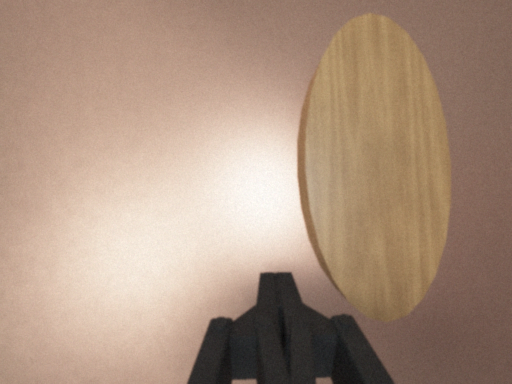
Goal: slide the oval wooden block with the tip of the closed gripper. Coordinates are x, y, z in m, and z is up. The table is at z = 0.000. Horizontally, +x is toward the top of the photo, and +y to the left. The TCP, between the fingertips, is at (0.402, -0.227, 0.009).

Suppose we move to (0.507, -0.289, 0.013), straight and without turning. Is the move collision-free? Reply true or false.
false
